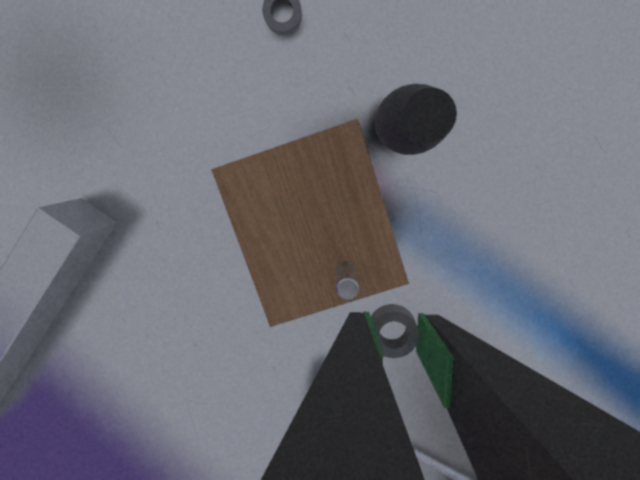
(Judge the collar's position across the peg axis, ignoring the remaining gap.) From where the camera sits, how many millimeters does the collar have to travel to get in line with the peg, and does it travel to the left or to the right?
13 mm, to the left
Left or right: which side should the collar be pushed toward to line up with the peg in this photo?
left
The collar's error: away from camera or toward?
Away from the camera.
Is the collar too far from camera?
Yes
